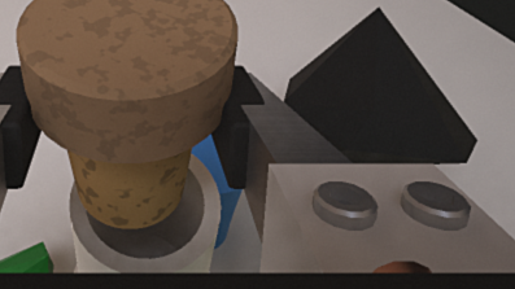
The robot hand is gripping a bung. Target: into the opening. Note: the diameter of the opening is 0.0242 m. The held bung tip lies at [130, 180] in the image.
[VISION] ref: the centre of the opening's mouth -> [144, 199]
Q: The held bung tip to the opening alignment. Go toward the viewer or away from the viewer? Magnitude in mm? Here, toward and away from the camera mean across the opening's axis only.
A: 0.2 mm away

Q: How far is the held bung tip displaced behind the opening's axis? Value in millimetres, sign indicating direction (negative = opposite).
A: -0.2

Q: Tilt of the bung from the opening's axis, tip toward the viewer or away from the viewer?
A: Toward

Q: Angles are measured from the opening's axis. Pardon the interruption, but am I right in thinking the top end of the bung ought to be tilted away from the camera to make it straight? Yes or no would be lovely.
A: No

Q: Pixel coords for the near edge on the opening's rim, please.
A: [144, 258]

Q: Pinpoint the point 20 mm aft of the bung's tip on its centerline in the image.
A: [128, 106]

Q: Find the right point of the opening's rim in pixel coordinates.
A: [204, 201]

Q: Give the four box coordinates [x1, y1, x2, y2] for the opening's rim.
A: [85, 149, 204, 258]

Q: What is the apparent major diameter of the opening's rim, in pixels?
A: 119

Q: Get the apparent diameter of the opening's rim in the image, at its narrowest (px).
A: 108

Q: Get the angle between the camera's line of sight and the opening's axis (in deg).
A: 30.3

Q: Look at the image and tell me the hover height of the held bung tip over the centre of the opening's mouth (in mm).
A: 7.1

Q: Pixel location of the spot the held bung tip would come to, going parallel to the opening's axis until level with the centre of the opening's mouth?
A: [130, 200]
